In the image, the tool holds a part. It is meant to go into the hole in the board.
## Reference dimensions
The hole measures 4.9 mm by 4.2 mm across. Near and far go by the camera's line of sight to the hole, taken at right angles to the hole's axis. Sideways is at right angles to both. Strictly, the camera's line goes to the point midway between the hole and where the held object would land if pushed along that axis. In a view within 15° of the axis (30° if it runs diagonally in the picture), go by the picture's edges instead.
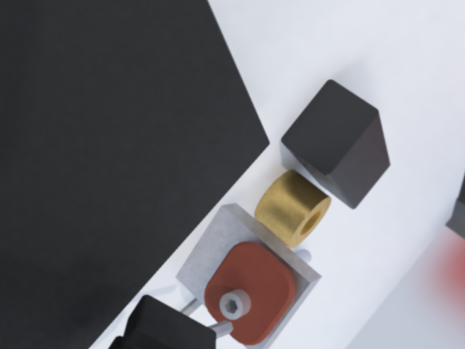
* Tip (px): x=227, y=326
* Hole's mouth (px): x=231, y=306
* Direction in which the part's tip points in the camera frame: [0.50, 0.12, 0.86]
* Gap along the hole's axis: 9.8 mm
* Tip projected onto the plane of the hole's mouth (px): x=242, y=318
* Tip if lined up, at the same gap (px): x=215, y=313
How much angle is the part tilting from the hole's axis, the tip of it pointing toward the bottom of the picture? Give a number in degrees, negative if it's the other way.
4
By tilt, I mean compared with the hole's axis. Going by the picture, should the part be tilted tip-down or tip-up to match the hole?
tip-up
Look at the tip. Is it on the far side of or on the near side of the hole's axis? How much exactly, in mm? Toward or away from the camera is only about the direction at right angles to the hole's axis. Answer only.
Near side, 1.9 mm
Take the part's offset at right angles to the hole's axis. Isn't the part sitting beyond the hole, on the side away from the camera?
No
